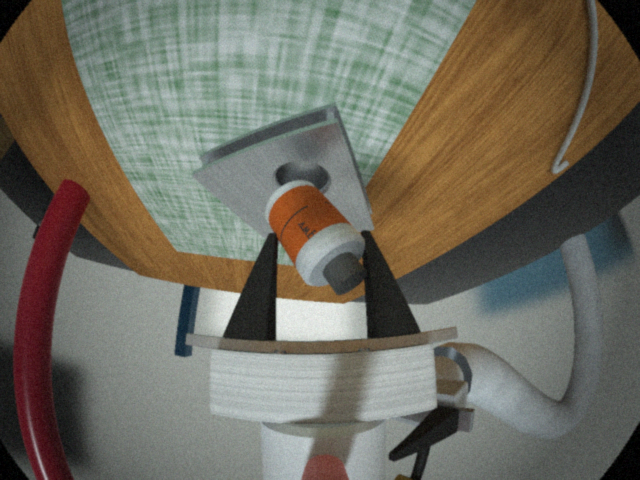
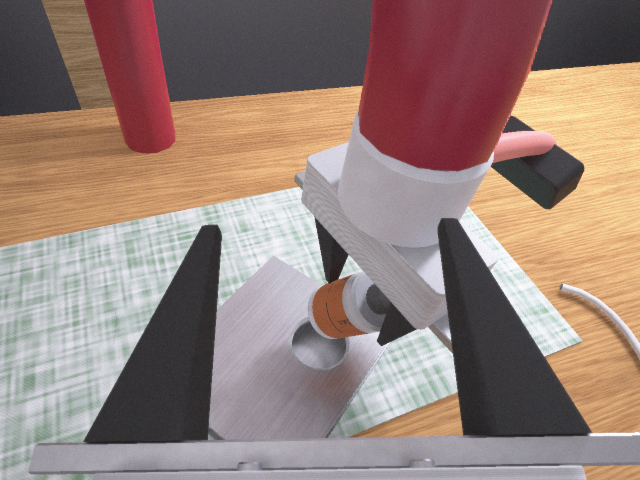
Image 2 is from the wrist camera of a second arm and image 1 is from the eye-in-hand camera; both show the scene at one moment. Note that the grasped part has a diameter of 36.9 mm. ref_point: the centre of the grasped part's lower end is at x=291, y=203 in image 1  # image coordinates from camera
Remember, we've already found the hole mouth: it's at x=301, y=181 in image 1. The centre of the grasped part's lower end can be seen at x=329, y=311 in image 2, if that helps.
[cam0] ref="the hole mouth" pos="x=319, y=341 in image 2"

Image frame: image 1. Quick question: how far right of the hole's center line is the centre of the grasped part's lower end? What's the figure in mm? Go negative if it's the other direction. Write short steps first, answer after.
Leading end at x=291, y=203, hole at x=301, y=181
Gap along the axis ≈ 26.0 mm
Pushed straight in, it lands at x=294, y=173
Its miss has a component of 8.0 px left
Scale that way ≈ 1.42 px/mm
Offset = 8.0 / 1.42 = 5.6 mm
Answer: -5.6

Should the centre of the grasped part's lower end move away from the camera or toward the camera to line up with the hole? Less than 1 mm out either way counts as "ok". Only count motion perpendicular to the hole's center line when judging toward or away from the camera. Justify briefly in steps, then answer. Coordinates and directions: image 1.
Image 1: leading end at x=291, y=203, hole at x=301, y=181
Image 2: leading end at x=329, y=311, hole at x=319, y=341
Let g be the gap along the axis, d the offset away from image 1's camera, and s the offset to the right in image 1
s ≈ -5.7 mm
In image 1 it looks 14.3 mm out along the axis: 0.76 g + 0.65 d + 0.01 s = 14.3
In image 2 it looks 20.6 mm out along the axis: 0.48 g - 0.53 d - 0.7 s = 20.6
Solving: g = 25.7 mm, d = -8.0 mm
Answer: Away

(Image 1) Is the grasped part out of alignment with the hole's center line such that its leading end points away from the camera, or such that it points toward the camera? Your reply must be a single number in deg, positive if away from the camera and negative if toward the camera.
+17

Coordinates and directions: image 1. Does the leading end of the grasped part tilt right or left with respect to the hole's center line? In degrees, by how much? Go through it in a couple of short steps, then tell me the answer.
Leading end at x=291, y=203
50 mm back along its center line: x=335, y=261
If it were straight, that would be at x=284, y=281
The difference has a component of 48.0 px right
At about 1.93 px/mm, that's 48.0 / 1.93 = 24.9 mm
Its tail end leans asin(24.9 / 50) = 30° that way, so its leading end points left
Answer: Left, 30°
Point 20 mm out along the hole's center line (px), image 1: x=299, y=204
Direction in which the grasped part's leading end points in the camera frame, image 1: [-0.50, -0.67, 0.55]
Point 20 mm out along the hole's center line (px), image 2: x=322, y=327
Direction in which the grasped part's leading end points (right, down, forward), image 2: [-0.52, 0.27, 0.81]
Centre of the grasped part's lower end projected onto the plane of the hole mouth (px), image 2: x=325, y=330
